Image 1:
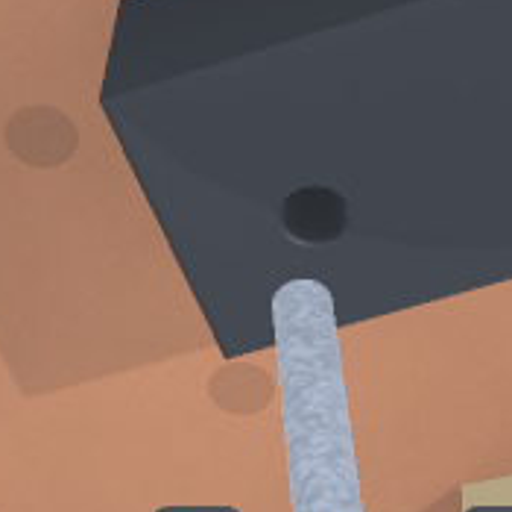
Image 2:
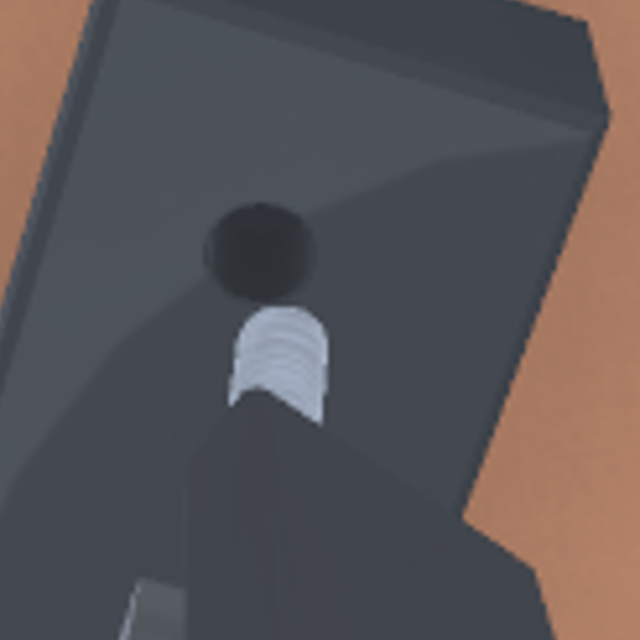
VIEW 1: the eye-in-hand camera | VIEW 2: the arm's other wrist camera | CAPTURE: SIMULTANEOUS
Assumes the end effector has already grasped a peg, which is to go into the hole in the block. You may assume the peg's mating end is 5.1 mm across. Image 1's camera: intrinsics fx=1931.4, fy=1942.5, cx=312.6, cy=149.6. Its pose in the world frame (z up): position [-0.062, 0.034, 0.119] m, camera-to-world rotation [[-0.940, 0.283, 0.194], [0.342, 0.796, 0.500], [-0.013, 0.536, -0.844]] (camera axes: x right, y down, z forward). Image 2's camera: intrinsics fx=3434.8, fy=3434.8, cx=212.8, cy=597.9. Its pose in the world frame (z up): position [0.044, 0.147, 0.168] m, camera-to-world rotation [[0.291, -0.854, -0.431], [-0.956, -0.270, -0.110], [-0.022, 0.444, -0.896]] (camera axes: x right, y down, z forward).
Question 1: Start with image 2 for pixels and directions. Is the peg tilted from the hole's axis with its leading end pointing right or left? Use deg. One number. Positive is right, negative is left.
2.9
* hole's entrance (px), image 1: [314, 216]
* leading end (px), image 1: [302, 303]
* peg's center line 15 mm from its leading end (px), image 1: [316, 418]
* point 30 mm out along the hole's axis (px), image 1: [310, 433]
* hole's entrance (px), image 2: [260, 254]
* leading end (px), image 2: [282, 346]
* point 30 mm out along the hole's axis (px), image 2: [254, 457]
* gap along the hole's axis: 15 mm
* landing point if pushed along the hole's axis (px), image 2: [283, 254]
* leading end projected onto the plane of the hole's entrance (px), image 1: [305, 206]
